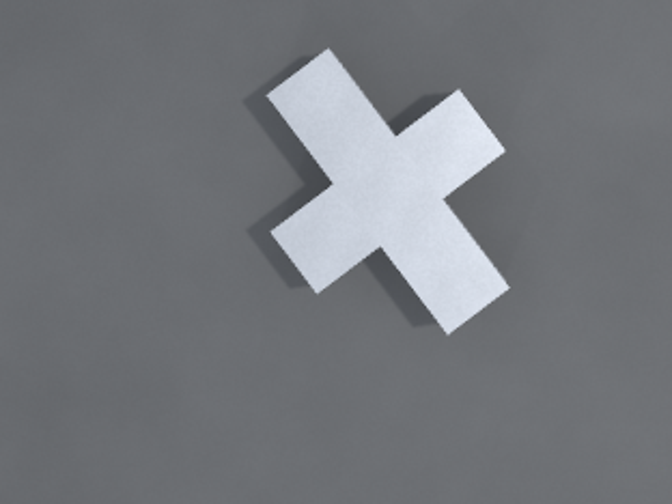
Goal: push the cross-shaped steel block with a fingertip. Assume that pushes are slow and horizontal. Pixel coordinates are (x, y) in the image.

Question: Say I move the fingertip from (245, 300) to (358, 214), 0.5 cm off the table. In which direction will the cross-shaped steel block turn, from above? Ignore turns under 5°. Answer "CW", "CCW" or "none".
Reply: none
